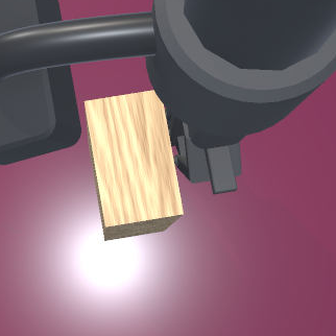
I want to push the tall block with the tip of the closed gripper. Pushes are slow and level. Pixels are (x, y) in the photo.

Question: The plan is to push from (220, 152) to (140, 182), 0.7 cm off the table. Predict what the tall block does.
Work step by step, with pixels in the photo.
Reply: In the photo, it goes mostly left.
The center of mass is at (129, 174). Projected to the push's height, it's at (126, 185).
The push's line passes through the center of mass.
Pushing left, through the center of mass, slides it with almost no turn.
Answer: It slides along with almost no turn.
